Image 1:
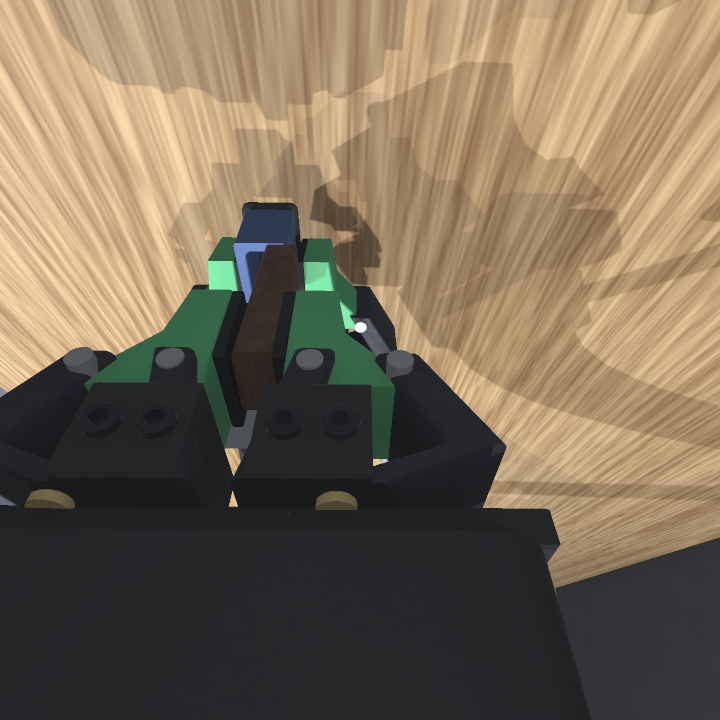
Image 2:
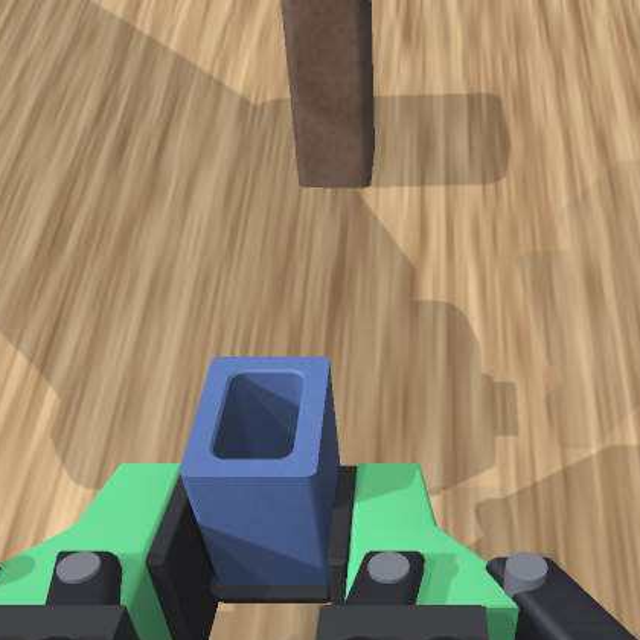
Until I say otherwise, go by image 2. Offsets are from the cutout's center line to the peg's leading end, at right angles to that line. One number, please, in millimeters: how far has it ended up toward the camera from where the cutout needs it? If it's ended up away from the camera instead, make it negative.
-15.2 mm

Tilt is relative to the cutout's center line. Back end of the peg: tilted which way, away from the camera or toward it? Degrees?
Away from the camera, 4.8°

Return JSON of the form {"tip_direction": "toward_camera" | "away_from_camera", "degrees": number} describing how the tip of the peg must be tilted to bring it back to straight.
{"tip_direction": "away_from_camera", "degrees": 4.8}

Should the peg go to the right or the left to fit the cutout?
It should go to the left.
